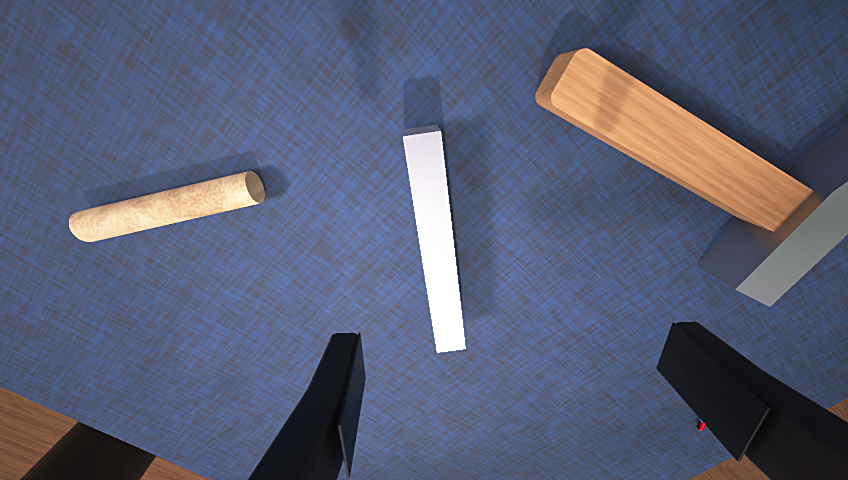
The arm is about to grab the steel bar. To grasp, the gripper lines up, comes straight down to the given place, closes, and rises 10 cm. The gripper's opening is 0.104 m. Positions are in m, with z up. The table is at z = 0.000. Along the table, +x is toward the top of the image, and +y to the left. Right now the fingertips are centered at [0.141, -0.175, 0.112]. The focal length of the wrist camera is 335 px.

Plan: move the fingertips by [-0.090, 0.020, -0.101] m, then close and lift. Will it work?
No.

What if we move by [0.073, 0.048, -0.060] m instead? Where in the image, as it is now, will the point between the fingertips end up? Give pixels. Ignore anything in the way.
[379, 114]

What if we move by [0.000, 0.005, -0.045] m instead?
[477, 282]

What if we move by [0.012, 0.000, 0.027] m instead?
[550, 391]

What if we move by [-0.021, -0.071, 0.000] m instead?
[696, 389]

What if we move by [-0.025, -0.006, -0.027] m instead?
[505, 351]

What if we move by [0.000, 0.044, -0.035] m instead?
[391, 295]

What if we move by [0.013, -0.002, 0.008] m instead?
[534, 337]

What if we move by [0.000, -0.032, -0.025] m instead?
[573, 305]
